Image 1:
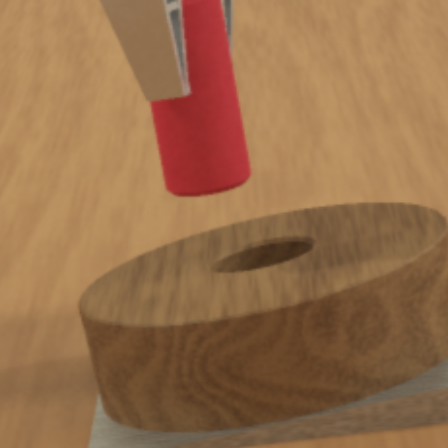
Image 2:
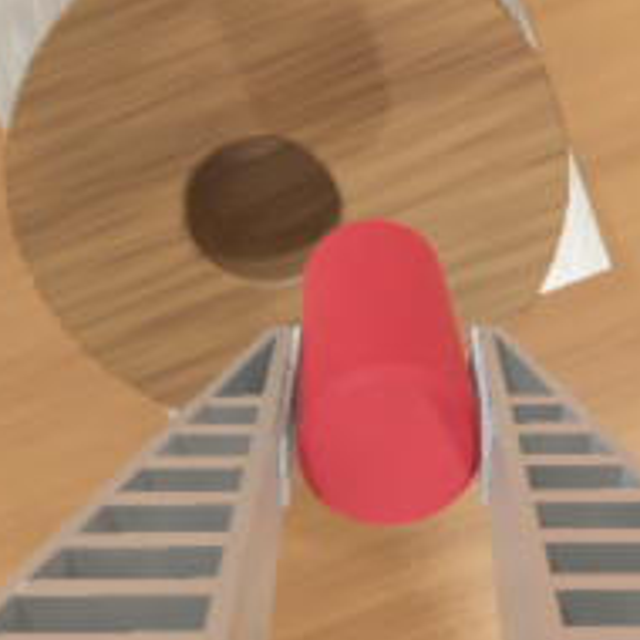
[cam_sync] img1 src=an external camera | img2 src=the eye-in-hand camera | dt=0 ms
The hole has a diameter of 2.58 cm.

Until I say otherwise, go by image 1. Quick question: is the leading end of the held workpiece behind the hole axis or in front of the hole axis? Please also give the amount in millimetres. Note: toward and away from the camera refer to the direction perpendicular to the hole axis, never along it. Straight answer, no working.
in front, 14.8 mm
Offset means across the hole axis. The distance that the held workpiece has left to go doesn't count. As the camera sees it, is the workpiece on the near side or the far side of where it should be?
the near side
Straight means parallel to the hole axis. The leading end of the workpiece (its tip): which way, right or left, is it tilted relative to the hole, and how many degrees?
Left, 2.6°
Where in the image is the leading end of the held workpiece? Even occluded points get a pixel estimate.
(209, 186)
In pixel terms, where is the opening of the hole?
(261, 254)
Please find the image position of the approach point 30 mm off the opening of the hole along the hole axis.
(234, 136)
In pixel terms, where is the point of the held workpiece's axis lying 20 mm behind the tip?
(194, 104)
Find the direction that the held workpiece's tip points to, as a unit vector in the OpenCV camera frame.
[0.17, 0.96, 0.22]
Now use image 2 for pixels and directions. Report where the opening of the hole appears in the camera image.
(263, 214)
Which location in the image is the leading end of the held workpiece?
(373, 281)
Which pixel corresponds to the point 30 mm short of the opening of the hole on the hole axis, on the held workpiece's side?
(254, 299)
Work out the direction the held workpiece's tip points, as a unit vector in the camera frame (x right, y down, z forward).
[-0.10, -0.36, 0.93]
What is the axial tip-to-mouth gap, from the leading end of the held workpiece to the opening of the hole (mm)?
22.5 mm
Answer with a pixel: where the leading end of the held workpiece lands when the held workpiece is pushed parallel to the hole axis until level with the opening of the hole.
(367, 220)
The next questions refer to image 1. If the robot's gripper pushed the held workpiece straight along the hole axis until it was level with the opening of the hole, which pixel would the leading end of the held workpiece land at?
(230, 276)
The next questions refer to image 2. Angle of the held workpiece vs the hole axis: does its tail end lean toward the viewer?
yes
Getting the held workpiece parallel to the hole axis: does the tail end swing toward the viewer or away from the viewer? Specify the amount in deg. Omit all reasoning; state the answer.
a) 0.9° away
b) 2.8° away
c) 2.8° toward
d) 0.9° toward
b
